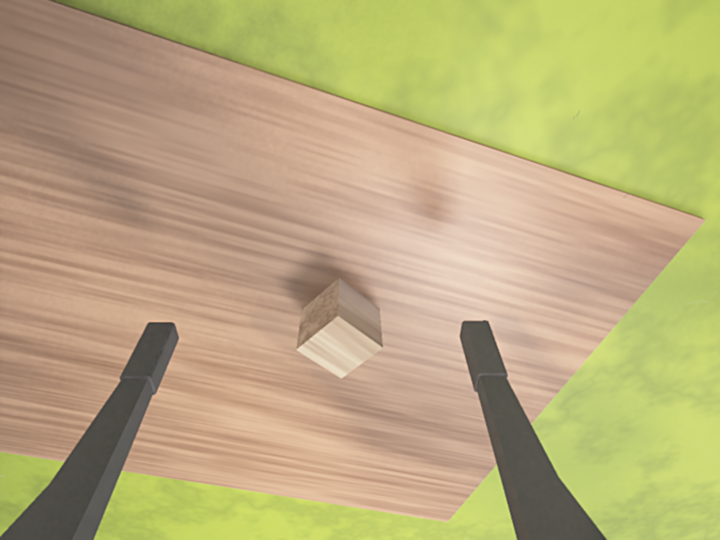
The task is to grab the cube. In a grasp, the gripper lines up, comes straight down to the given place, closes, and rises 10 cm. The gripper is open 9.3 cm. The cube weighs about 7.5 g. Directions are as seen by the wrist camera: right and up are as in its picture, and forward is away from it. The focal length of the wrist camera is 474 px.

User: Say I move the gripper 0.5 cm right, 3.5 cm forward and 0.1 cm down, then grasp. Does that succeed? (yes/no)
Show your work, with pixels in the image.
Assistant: Open fingertips: (222, 322) and (453, 321)
Their height above the table: 0.9 cm
Way in: clear.
The fingers overlap it by 1.5 cm from their tips.
Width at the pads: 3.2 cm
Once gripped, the pads press on it head-on.
Weight: about 7.5 g
Center of mass: (340, 328), 0.1 cm horizontally from the middle of where it's gripped
The pads can hold that.
Answer: yes

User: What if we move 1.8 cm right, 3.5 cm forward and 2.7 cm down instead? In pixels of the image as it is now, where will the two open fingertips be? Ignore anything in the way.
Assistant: (257, 385) and (487, 384)

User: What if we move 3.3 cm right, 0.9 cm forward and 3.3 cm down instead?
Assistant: (283, 420) and (548, 418)

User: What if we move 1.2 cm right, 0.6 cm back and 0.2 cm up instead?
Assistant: (208, 327) and (501, 325)
